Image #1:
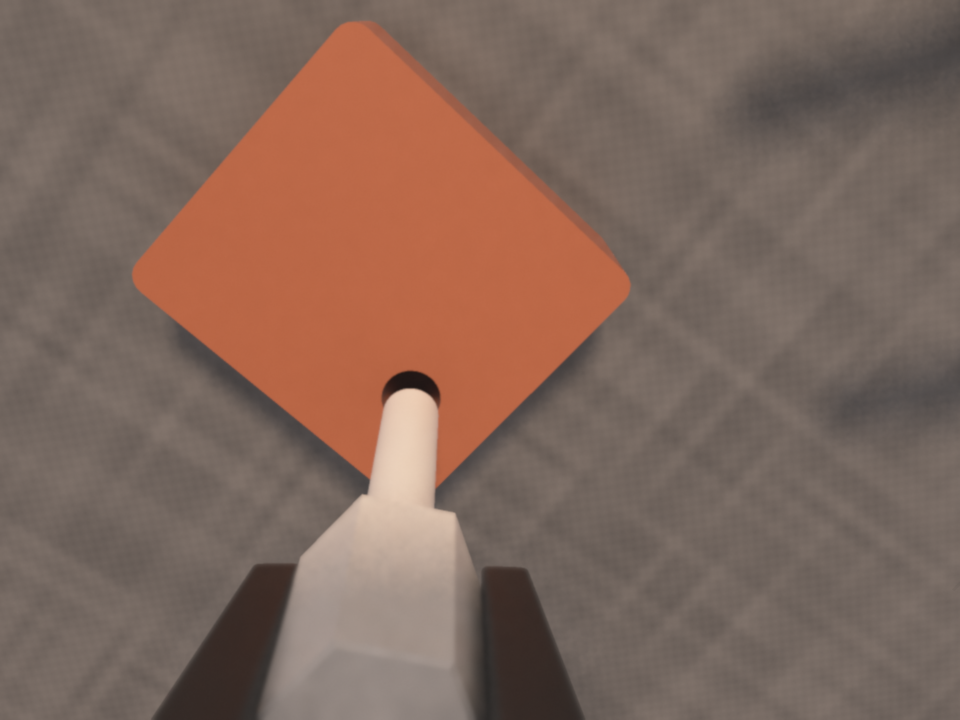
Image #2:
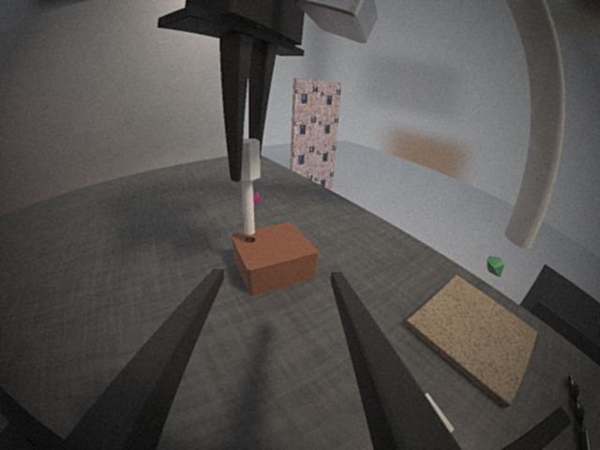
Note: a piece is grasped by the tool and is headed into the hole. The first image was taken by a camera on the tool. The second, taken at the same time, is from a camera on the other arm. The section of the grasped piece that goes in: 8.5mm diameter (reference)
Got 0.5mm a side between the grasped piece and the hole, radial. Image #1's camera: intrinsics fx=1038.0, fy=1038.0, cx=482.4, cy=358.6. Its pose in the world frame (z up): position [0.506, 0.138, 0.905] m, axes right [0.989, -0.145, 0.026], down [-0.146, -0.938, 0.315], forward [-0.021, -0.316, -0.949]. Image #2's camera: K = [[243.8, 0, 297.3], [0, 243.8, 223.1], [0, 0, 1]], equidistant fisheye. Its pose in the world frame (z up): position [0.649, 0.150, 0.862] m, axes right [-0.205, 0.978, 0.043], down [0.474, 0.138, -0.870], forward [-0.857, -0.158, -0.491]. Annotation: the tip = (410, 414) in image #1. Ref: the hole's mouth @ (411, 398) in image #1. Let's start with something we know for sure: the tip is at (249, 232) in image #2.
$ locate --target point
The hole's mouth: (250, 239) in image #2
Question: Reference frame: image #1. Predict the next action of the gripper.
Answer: It's lined up and straight, so push it straight in.
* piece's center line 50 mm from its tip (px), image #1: (391, 585)
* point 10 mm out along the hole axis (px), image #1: (408, 421)
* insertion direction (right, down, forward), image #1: [-0.03, -0.32, 0.95]
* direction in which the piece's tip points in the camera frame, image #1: [-0.02, -0.32, 0.95]
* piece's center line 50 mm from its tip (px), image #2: (246, 173)
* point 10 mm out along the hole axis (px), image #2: (249, 229)
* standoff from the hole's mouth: 7.8 mm
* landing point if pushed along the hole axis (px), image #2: (250, 240)
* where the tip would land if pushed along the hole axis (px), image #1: (412, 396)
